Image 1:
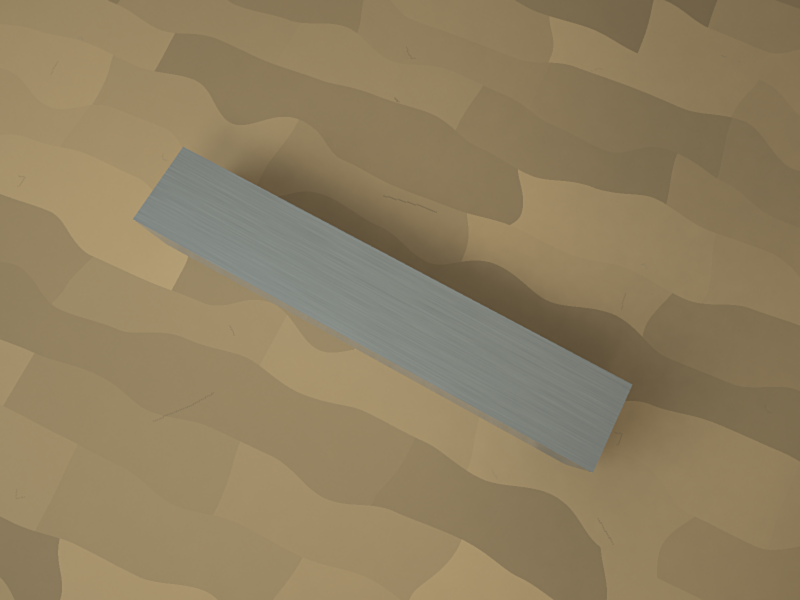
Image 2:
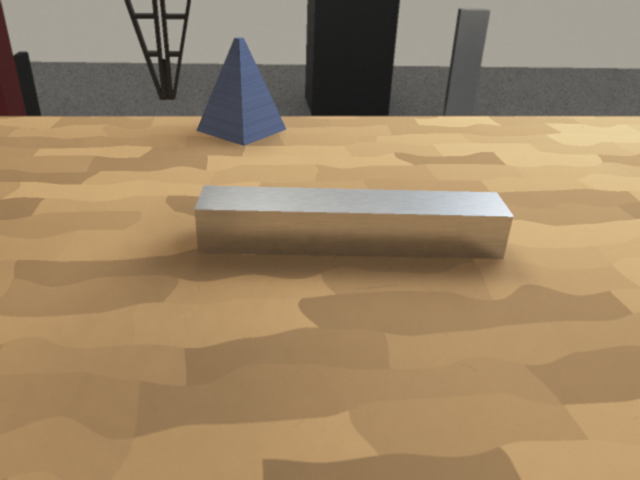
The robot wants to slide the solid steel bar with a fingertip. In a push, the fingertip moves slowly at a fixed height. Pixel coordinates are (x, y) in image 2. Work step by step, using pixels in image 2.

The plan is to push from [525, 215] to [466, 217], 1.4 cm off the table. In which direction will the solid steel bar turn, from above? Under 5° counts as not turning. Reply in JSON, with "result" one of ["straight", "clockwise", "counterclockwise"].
Center of mass: [352, 221]
The line of the push goes through the center of mass.
That leaves almost no lever to turn it.
Answer: {"result": "straight"}
